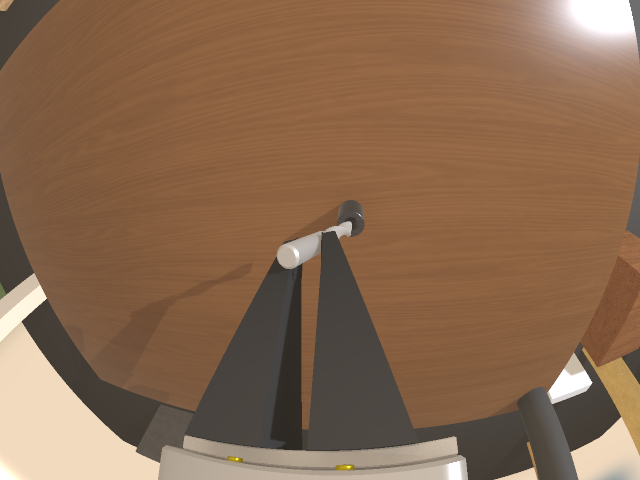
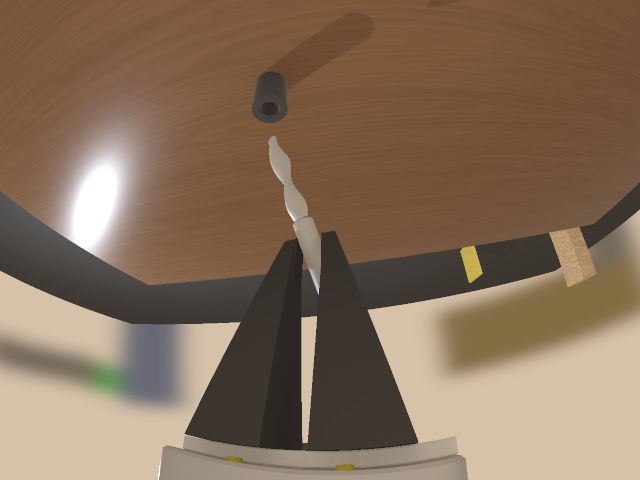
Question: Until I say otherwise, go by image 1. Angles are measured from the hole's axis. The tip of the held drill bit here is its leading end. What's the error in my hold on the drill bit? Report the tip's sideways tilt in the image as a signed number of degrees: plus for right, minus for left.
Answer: 15°
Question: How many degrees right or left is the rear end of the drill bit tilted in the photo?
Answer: 15° left.
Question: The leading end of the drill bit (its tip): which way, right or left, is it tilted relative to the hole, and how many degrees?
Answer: Right, 15°
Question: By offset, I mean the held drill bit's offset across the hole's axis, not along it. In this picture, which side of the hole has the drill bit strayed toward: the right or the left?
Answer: It has strayed toward the left.
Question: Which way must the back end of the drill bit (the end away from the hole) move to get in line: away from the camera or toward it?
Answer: Away from the camera
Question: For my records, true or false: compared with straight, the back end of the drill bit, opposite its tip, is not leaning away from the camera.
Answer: True
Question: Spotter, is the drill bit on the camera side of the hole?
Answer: Yes
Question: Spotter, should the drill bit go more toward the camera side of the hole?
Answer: No
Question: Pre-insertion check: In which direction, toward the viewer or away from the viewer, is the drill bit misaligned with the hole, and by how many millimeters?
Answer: Toward the viewer, 6.2 mm
